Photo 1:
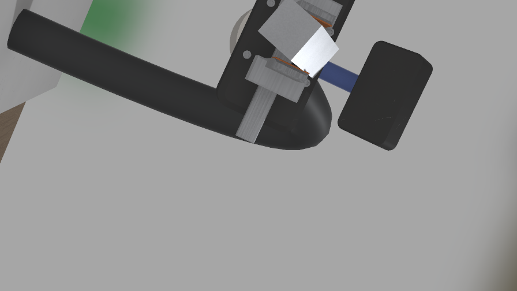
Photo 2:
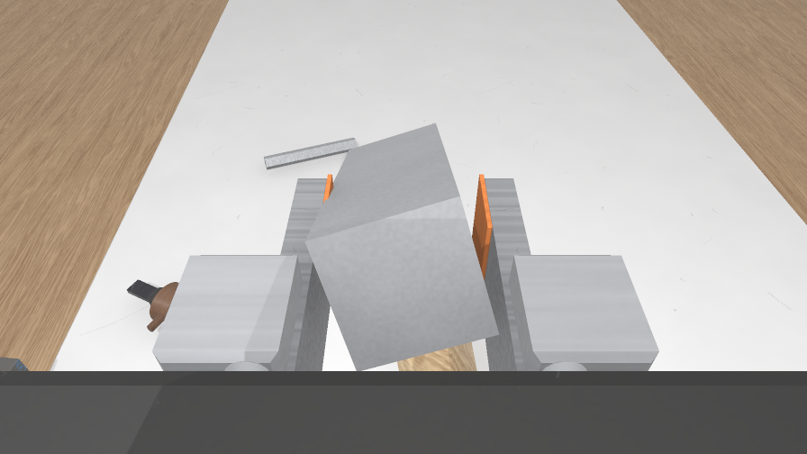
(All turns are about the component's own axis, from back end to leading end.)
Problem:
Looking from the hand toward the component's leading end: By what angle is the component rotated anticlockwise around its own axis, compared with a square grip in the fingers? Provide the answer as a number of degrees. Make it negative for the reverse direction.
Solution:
17.1

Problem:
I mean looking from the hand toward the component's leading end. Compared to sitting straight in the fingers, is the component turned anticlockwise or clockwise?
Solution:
Anticlockwise

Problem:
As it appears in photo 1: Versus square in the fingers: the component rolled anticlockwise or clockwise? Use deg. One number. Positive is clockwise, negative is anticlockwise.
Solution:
17.1

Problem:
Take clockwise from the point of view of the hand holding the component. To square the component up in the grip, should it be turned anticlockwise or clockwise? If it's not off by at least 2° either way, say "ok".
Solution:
Clockwise

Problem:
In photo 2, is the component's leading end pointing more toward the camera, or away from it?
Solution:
Away
